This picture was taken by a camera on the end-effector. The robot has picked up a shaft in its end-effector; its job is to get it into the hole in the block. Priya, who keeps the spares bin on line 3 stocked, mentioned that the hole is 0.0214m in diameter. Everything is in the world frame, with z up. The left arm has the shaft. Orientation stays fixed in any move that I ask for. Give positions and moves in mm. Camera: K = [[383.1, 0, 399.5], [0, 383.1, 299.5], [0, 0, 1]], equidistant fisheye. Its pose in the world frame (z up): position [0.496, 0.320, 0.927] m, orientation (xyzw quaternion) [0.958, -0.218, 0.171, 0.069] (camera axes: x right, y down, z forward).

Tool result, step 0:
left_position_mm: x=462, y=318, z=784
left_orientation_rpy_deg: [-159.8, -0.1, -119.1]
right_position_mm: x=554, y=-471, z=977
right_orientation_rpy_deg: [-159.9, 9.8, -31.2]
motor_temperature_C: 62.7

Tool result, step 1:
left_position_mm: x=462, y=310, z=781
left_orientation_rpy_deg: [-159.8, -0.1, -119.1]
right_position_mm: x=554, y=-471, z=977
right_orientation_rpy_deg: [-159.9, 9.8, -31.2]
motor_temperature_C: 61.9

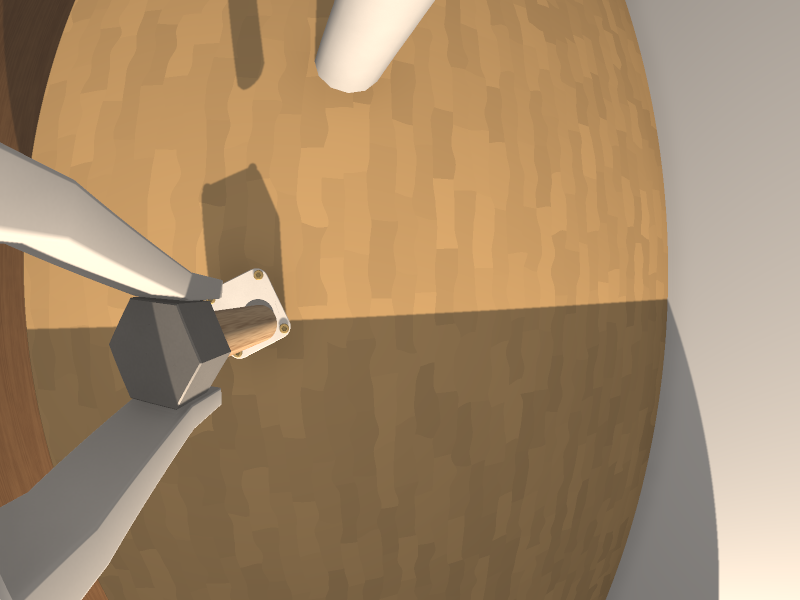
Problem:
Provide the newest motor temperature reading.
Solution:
61.9 C
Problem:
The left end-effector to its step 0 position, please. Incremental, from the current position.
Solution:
x=0, y=8, z=3
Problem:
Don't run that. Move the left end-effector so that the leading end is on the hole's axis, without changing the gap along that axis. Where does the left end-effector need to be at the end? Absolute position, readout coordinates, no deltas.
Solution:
x=460, y=311, z=781
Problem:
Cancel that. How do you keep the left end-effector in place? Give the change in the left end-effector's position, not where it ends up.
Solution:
x=0, y=0, z=0
